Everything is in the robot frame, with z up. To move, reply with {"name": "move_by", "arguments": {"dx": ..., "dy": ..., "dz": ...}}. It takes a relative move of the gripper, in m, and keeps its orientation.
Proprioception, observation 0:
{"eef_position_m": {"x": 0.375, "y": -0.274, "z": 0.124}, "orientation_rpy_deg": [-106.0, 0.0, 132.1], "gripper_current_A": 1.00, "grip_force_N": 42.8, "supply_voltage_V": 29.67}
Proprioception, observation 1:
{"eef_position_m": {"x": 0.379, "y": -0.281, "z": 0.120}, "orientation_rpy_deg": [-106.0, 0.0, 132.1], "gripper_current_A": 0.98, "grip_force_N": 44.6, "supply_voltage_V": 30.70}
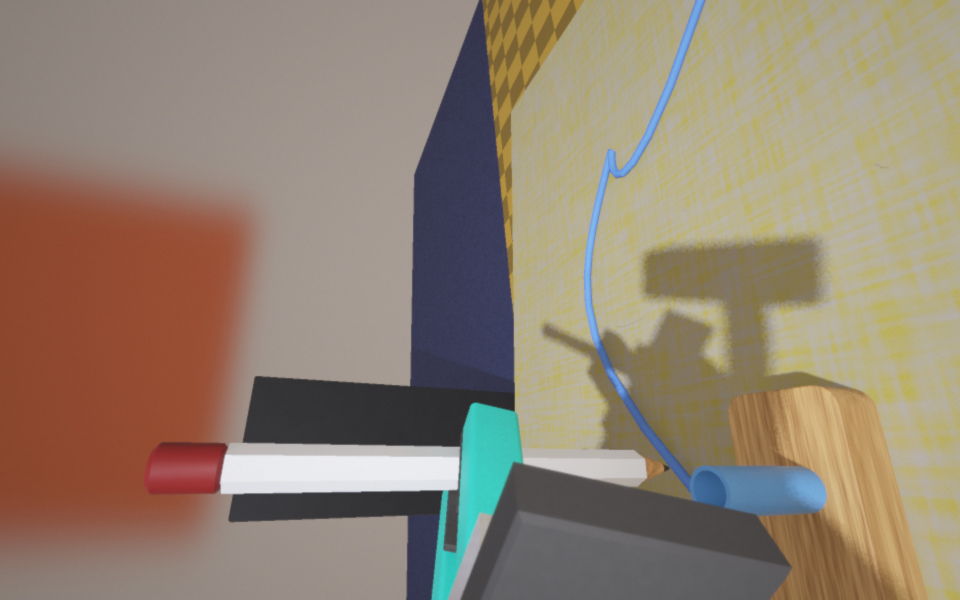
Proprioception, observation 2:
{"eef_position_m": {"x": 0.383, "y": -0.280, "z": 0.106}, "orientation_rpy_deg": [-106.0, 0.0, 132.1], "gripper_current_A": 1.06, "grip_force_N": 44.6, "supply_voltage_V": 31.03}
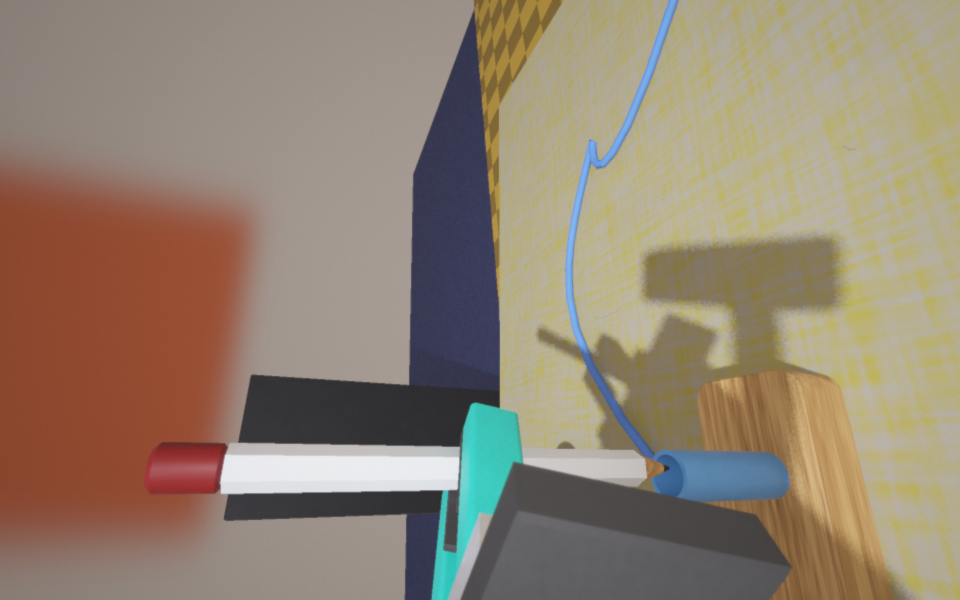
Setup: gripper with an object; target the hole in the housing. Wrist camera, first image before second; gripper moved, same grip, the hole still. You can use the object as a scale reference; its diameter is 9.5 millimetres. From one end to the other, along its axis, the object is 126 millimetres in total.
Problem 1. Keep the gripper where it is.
{"name": "move_by", "arguments": {"dx": 0.000, "dy": 0.000, "dz": 0.000}}

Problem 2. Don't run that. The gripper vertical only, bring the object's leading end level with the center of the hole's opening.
{"name": "move_by", "arguments": {"dx": 0.000, "dy": 0.000, "dz": -0.001}}

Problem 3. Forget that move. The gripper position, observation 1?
{"x": 0.379, "y": -0.281, "z": 0.120}
